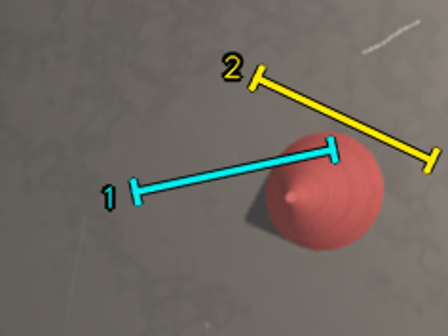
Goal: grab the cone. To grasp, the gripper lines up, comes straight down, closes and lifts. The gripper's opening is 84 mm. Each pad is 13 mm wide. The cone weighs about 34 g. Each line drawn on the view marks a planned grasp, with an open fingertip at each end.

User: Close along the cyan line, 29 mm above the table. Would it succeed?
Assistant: No.
